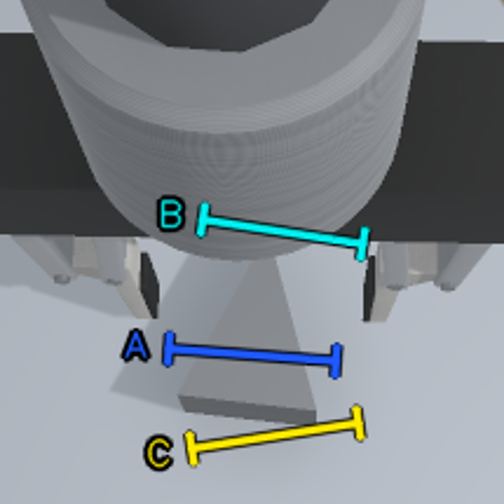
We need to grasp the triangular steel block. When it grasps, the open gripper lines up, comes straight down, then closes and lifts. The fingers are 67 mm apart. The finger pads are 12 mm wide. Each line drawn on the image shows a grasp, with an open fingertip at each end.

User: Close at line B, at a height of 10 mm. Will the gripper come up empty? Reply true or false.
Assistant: true
